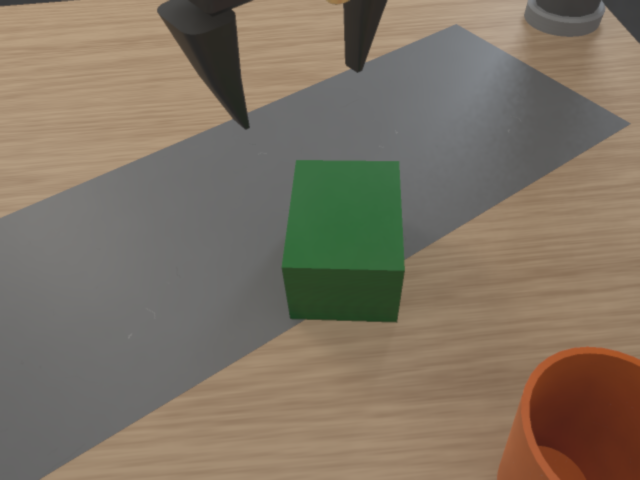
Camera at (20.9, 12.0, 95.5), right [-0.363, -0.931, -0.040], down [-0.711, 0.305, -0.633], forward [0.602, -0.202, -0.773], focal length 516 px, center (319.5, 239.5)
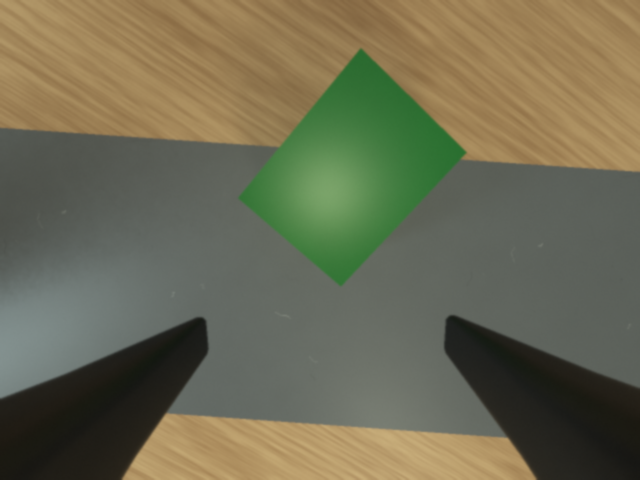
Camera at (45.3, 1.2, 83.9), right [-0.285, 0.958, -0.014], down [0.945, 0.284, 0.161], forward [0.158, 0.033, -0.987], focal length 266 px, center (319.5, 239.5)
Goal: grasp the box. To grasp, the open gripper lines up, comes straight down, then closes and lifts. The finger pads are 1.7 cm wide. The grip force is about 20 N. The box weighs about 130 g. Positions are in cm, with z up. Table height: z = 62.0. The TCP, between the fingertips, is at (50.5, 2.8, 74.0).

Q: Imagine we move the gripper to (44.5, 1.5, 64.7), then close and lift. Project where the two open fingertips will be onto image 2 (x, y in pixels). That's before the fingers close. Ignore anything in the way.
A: (264, 188) and (398, 186)

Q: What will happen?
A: A finger hits the box on the way in.

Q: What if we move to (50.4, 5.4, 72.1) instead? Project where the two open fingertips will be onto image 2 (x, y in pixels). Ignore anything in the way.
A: (279, 327) and (480, 326)
